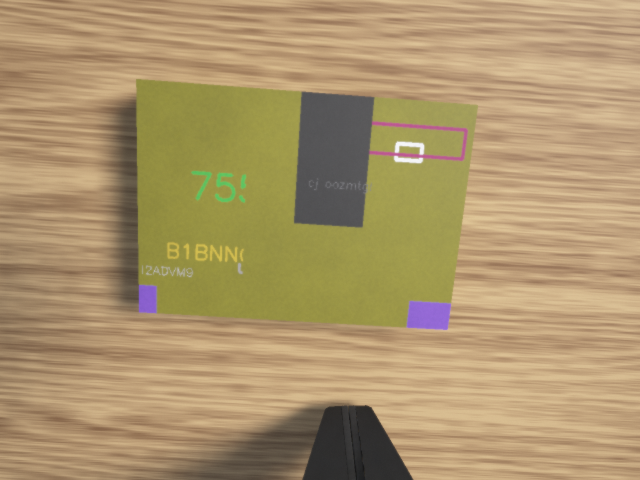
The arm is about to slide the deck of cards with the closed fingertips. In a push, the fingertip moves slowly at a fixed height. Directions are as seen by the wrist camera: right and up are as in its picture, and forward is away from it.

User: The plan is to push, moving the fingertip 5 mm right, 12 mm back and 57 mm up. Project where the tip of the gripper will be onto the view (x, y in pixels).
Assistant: (369, 224)

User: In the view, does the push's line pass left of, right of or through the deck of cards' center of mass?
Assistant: Right of it

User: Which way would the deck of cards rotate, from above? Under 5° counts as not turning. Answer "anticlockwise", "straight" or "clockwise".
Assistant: anticlockwise

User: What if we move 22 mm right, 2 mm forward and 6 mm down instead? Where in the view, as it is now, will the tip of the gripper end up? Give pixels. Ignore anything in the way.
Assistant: (417, 426)

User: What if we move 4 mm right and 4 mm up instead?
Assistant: (360, 396)
